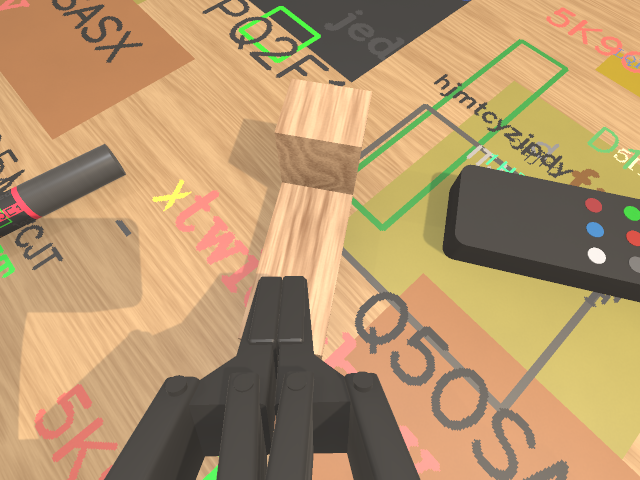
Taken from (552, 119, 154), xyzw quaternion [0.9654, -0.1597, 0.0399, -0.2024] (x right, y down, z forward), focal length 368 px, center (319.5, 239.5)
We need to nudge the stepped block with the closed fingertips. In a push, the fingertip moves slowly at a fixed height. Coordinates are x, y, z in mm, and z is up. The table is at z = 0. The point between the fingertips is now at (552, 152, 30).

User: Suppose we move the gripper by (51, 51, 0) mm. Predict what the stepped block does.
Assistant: It slides, and turns counterclockwise by about 15° (seen from above).
